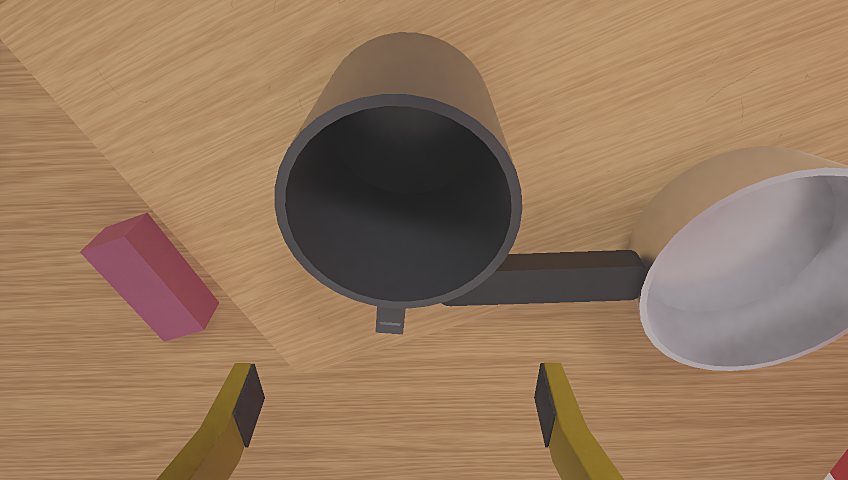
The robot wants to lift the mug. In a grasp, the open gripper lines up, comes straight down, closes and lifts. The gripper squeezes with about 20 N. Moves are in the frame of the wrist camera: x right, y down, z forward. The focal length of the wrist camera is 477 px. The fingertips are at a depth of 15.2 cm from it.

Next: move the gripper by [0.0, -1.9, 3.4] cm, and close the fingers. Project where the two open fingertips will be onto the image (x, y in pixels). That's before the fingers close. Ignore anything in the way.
[291, 307] and [517, 306]

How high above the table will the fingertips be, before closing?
8.4 cm

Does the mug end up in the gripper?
No

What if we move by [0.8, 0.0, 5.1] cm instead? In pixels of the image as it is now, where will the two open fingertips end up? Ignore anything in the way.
[321, 345] and [527, 344]

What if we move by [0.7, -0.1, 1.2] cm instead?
[291, 368] and [547, 367]

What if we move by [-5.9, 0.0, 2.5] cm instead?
[123, 361] and [360, 360]

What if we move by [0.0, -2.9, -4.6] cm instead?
[191, 310] and [588, 309]
